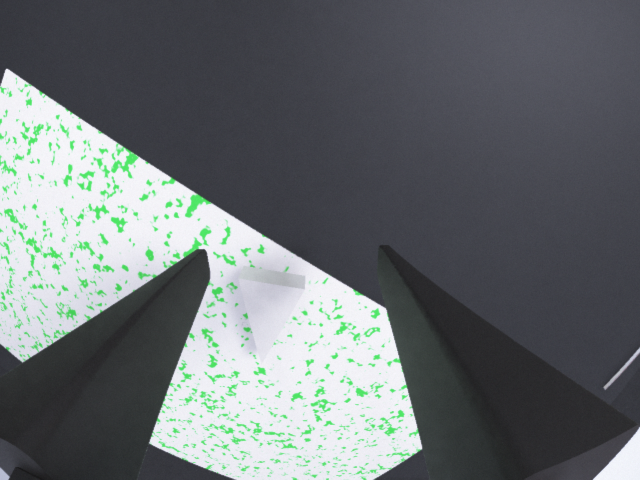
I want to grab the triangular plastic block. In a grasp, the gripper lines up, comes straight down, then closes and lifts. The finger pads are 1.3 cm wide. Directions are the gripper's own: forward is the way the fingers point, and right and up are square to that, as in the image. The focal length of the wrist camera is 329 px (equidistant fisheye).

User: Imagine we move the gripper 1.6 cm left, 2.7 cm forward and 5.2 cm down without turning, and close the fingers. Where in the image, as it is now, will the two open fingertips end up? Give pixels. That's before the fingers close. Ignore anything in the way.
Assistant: (210, 322) and (333, 323)

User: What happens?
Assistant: A finger catches its edge, and pushes it aside.

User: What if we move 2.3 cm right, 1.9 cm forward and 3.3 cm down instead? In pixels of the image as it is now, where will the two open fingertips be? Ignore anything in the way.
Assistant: (273, 303) and (410, 299)

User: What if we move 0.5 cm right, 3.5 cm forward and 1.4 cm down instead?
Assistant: (239, 257) and (372, 254)
